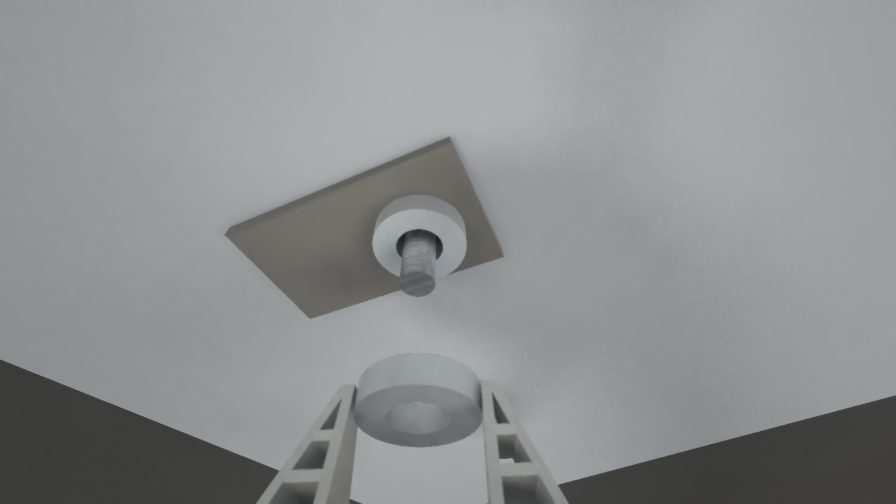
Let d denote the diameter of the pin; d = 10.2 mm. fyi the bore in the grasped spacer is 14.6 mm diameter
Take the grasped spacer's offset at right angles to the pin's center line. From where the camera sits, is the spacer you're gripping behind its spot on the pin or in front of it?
Behind

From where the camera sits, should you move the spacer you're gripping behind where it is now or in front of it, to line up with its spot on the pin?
In front

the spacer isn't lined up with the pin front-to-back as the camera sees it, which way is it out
back, away from the camera

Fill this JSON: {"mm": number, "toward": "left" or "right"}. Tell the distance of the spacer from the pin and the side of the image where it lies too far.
{"mm": 2, "toward": "right"}
